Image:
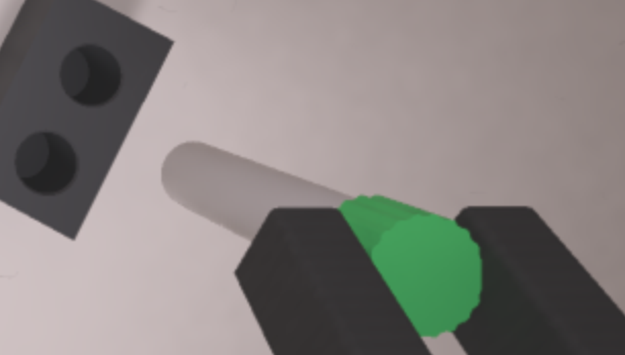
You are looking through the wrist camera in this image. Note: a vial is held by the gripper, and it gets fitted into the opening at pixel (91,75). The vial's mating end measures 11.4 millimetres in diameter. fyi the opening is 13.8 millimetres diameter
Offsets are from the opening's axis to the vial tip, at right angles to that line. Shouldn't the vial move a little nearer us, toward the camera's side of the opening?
Yes
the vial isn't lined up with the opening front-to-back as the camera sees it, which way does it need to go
forward, toward the camera
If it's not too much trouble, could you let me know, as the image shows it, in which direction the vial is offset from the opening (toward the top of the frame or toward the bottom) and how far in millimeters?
Toward the bottom of the frame, 14.6 mm
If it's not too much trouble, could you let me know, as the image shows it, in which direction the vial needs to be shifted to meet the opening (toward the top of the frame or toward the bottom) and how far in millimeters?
Toward the top of the frame, 14.6 mm
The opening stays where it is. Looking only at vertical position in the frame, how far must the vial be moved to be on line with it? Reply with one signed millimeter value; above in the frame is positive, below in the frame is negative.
+14.6 mm
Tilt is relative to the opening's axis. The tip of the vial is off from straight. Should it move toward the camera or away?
away
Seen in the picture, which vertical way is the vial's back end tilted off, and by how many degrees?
Down, 4°
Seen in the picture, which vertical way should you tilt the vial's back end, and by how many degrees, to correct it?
Up, 4°
